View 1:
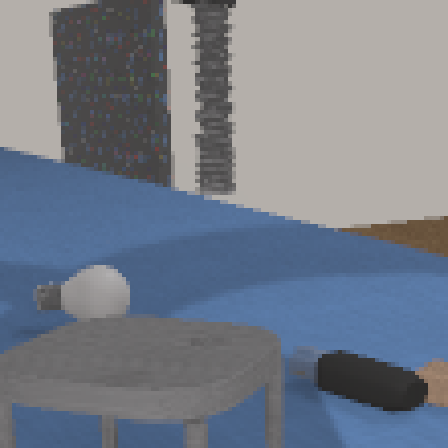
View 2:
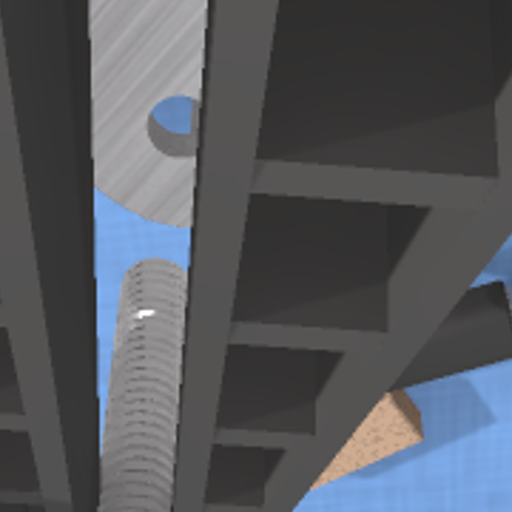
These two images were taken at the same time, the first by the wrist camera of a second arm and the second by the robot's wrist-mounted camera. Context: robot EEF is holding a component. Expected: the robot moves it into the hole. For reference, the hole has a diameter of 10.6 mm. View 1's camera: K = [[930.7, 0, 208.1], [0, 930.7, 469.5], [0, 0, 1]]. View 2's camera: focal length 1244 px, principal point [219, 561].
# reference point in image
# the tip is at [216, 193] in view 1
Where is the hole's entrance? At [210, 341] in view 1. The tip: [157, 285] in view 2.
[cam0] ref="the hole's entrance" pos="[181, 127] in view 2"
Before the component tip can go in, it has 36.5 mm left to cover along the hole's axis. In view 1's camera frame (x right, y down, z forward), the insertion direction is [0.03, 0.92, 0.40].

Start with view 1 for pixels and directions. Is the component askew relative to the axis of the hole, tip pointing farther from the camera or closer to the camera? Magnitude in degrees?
0°

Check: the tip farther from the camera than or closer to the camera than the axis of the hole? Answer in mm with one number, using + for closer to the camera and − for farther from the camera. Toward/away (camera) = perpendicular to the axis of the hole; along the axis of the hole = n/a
1.1
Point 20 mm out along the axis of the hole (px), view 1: [207, 262]
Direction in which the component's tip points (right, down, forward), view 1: [0.03, 0.92, 0.40]
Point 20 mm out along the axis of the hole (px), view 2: [175, 201]
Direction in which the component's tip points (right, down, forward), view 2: [0.02, -0.76, 0.65]
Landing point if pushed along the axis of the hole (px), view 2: [169, 141]
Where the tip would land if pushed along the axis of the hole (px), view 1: [221, 342]
